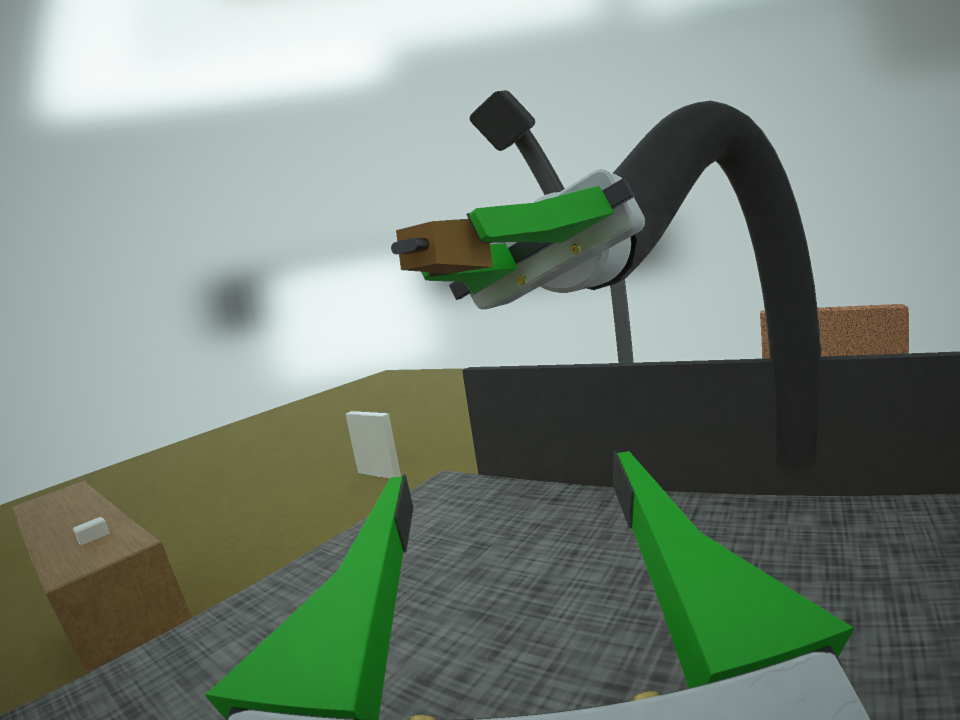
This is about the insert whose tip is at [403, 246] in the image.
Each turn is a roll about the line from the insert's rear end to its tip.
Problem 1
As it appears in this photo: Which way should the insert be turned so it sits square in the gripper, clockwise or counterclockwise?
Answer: Counterclockwise
